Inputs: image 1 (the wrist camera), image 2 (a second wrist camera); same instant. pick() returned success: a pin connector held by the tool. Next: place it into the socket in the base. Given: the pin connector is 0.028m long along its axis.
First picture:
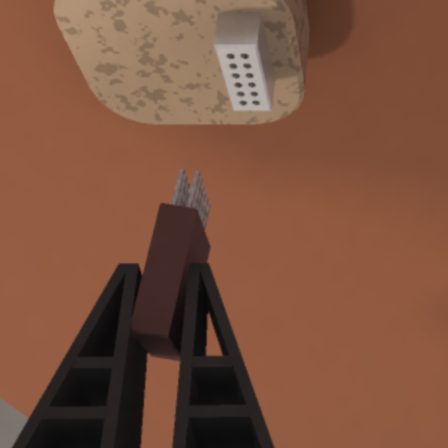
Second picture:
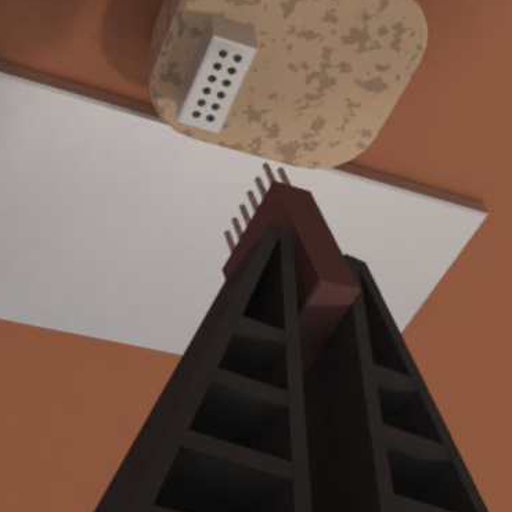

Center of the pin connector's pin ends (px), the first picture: (195, 188)
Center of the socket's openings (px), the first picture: (244, 81)
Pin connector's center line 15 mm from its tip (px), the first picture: (176, 270)
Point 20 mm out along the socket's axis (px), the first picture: (232, 172)
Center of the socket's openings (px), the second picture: (216, 87)
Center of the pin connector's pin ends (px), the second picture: (253, 201)
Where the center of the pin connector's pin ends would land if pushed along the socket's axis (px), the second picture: (241, 107)
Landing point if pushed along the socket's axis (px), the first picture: (212, 72)

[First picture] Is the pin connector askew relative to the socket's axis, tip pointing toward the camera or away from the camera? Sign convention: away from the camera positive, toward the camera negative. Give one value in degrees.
-9

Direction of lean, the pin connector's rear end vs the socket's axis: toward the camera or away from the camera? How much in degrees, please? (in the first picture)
Away, 9 deg

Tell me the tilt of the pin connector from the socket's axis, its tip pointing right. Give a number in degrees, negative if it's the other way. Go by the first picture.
5

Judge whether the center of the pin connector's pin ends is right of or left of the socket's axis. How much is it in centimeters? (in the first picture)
Left, 0.59 cm

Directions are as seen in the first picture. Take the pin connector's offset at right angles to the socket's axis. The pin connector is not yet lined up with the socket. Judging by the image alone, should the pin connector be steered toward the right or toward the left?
Toward the right

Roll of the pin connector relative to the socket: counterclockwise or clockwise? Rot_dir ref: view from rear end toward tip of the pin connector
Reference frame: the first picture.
Clockwise

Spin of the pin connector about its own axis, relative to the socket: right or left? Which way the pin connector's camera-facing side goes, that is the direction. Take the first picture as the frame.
Right

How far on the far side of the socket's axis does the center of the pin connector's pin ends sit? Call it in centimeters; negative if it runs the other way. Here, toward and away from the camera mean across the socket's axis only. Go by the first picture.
-0.07
